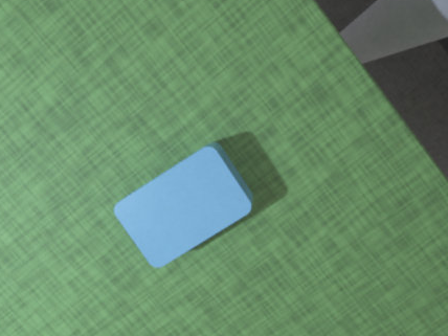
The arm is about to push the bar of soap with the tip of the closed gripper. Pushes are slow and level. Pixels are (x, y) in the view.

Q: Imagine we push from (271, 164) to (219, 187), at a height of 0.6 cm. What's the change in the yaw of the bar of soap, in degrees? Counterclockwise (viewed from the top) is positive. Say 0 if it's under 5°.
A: 0
